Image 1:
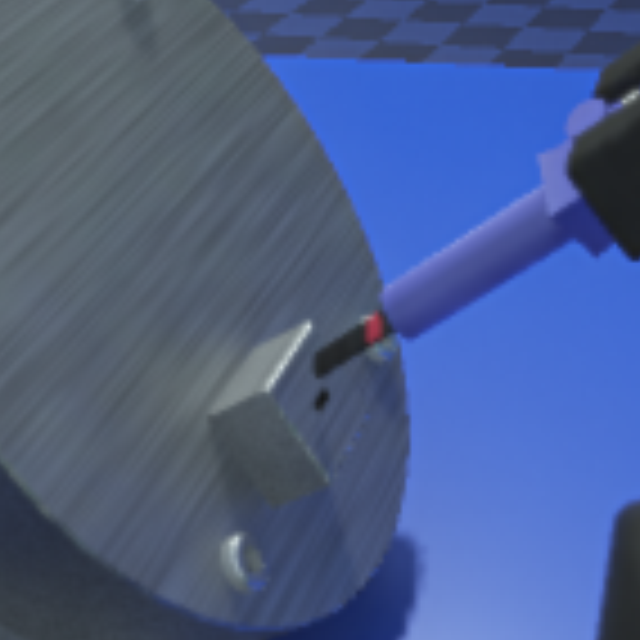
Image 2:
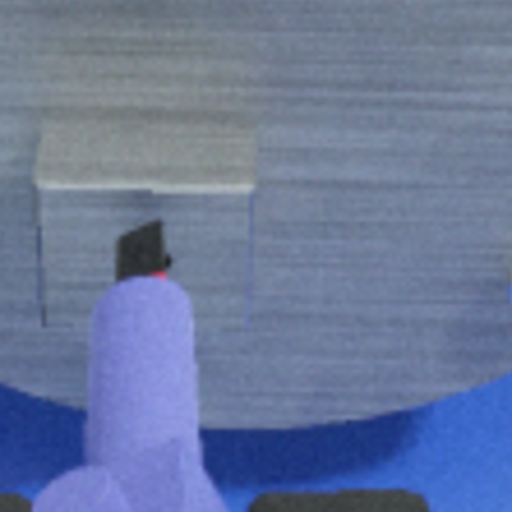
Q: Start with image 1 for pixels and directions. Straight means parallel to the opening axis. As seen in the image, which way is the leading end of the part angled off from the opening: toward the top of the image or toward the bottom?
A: bottom
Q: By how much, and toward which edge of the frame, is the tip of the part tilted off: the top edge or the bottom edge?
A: 6° toward the bottom edge
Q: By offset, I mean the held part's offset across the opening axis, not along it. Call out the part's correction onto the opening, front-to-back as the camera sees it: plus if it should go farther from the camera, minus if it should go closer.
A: +1.5 mm
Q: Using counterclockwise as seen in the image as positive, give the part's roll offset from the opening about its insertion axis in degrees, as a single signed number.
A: 26
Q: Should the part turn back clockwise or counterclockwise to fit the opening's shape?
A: clockwise
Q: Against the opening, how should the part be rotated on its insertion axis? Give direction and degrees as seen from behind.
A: Clockwise 26°
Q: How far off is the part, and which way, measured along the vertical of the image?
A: 3.9 mm toward the top
